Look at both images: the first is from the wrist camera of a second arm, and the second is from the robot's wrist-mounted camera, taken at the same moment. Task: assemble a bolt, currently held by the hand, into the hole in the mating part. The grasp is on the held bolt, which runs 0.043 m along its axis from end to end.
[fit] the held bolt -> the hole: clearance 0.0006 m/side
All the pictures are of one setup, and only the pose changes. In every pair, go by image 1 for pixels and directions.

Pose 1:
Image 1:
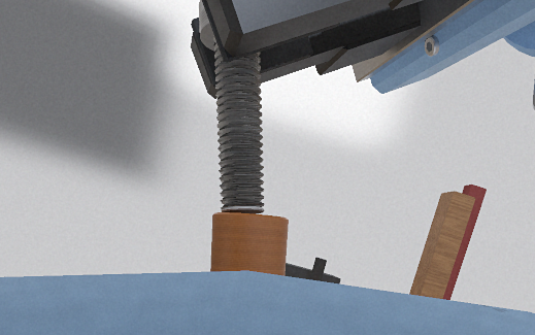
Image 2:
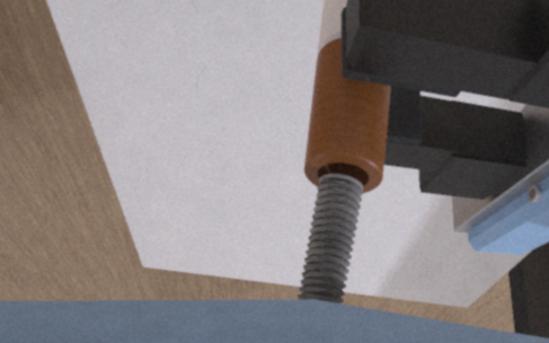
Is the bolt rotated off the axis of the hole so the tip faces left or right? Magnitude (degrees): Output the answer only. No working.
Right, 5 degrees

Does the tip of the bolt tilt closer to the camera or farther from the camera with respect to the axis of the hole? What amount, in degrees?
Closer, 3 degrees

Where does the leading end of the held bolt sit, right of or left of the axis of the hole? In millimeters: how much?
Left, 1.8 mm

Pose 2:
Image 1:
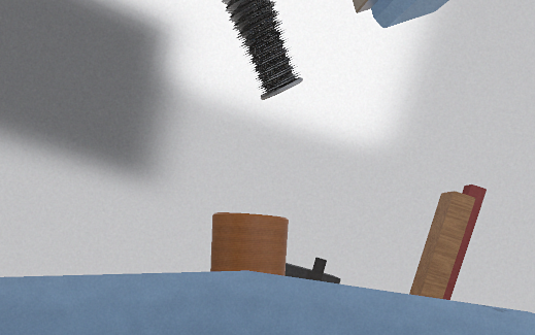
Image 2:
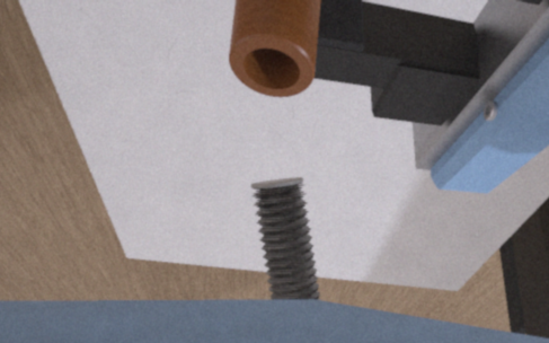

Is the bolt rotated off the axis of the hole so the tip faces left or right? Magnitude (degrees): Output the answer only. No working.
Right, 27 degrees

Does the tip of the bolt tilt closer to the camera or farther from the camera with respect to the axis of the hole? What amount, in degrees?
Farther, 21 degrees

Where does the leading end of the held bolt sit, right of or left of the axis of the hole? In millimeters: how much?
Right, 5.2 mm
